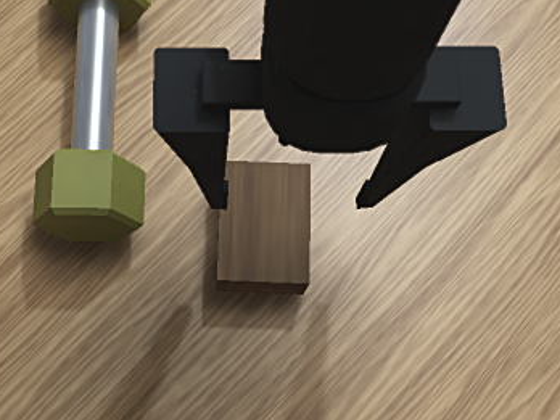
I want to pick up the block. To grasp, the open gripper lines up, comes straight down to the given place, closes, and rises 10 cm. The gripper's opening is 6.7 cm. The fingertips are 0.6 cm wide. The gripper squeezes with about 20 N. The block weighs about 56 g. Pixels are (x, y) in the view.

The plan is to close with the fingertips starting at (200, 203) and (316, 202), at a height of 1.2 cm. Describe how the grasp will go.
It's held firmly, and lifts cleanly.
